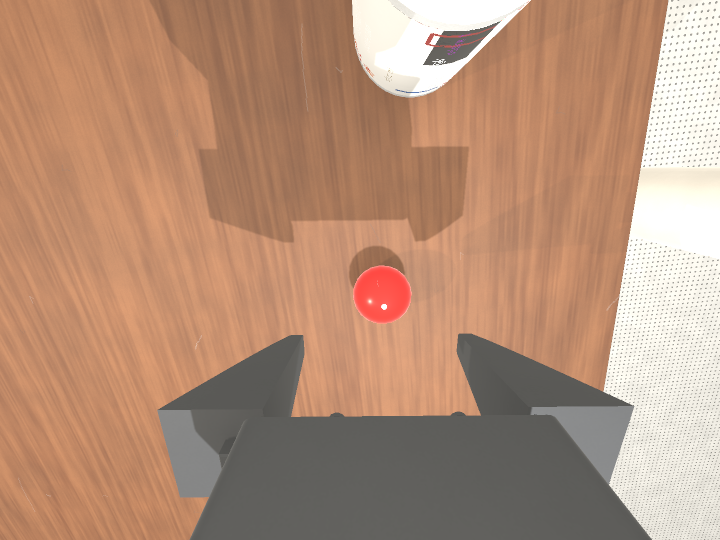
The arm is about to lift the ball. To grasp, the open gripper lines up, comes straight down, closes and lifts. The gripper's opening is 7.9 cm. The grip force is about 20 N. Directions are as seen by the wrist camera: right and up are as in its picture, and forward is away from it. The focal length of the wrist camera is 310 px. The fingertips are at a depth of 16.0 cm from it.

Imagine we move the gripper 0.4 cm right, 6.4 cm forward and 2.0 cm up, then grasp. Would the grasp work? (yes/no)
yes

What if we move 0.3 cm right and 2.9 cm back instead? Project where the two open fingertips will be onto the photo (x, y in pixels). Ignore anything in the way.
(298, 360) and (486, 359)

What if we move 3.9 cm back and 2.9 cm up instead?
(285, 292) and (488, 290)

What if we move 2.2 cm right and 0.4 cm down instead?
(347, 351) and (500, 350)

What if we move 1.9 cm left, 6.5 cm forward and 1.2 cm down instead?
(293, 338) and (402, 338)
